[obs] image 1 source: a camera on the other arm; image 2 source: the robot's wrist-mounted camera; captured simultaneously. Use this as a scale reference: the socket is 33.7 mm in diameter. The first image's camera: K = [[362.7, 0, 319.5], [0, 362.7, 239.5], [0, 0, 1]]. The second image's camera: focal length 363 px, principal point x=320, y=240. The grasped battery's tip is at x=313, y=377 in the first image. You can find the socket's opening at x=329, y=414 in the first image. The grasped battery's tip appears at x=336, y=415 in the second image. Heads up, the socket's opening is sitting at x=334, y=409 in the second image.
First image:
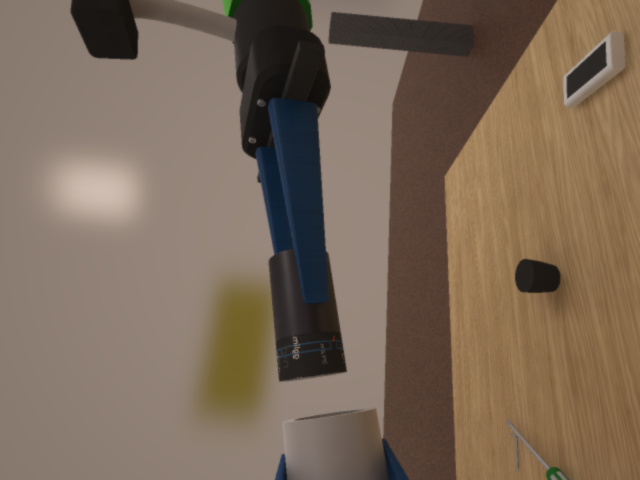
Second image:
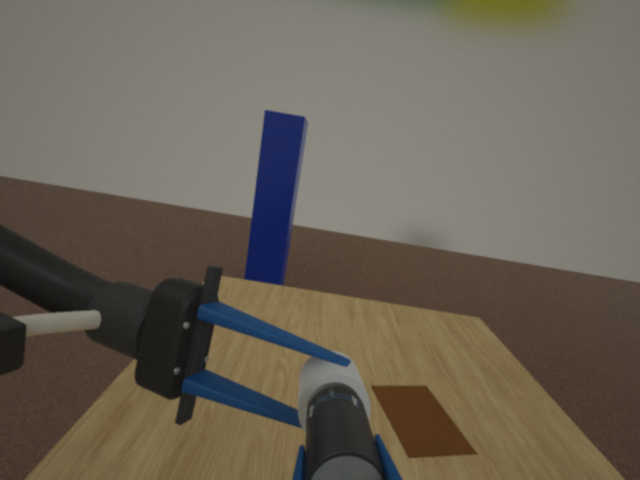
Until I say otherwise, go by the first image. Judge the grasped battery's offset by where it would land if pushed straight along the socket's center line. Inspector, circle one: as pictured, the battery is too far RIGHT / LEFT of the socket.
Left
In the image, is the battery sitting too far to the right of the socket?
No
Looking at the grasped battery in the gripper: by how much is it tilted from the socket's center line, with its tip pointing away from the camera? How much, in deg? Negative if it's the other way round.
1
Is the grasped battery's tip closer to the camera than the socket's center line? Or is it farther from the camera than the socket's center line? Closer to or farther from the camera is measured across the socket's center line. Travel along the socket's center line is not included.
closer
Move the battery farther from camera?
Yes
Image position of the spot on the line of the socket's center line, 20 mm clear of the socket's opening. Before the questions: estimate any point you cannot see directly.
x=323, y=369
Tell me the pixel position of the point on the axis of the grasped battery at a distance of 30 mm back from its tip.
x=305, y=315
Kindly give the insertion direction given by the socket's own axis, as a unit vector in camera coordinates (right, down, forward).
[0.13, 0.91, -0.40]
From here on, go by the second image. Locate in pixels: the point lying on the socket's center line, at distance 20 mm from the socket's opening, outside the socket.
x=337, y=427
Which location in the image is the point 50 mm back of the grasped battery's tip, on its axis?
x=344, y=475
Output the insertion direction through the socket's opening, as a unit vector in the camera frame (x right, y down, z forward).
[-0.05, -0.02, 1.00]
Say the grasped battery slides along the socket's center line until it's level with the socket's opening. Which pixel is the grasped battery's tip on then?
x=333, y=400
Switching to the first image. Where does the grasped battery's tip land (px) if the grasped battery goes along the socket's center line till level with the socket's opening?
x=318, y=416
